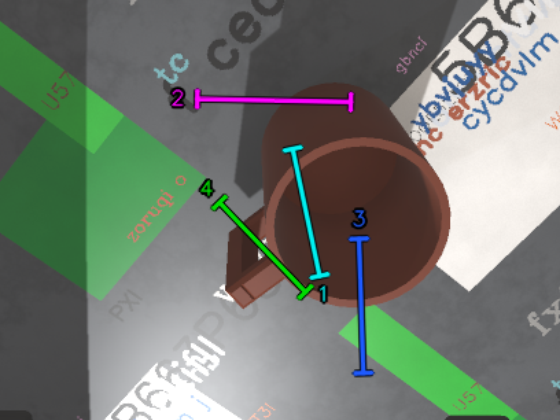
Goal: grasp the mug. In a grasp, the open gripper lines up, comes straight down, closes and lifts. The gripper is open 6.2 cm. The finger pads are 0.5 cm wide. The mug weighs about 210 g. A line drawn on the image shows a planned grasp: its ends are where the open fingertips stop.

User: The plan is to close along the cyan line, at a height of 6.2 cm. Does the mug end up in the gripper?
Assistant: No.
